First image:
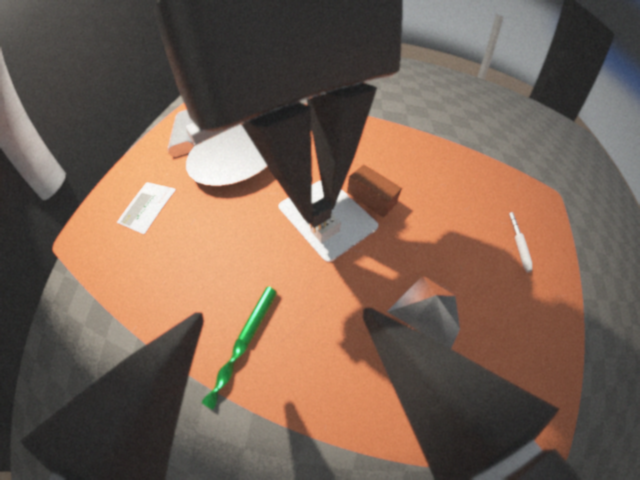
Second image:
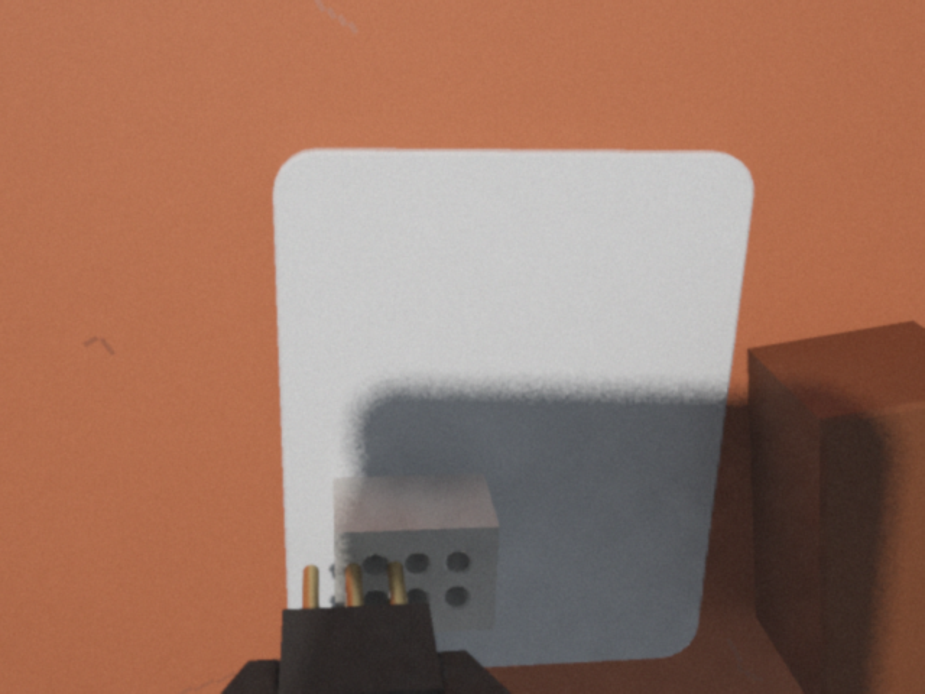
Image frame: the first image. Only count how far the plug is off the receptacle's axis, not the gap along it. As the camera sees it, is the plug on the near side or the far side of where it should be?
the near side
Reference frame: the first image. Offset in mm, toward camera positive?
4.9 mm
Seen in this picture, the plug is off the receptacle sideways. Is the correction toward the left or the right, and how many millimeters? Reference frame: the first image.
Toward the right, 6.0 mm
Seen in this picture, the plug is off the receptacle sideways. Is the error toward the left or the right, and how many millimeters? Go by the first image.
Toward the left, 6.0 mm
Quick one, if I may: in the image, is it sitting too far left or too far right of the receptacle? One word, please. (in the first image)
left
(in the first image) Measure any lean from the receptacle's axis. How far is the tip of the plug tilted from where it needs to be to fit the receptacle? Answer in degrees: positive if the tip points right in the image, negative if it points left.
-2°
